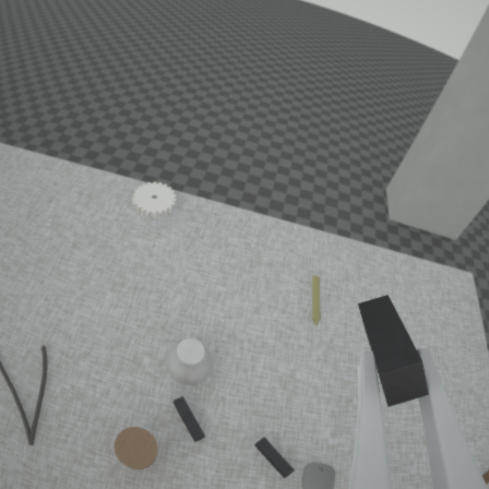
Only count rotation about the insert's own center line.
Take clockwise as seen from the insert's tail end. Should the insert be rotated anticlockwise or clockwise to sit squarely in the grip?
clockwise
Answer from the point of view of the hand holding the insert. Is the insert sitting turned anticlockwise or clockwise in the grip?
anticlockwise
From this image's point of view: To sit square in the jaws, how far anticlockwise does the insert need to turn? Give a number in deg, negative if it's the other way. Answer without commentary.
-17
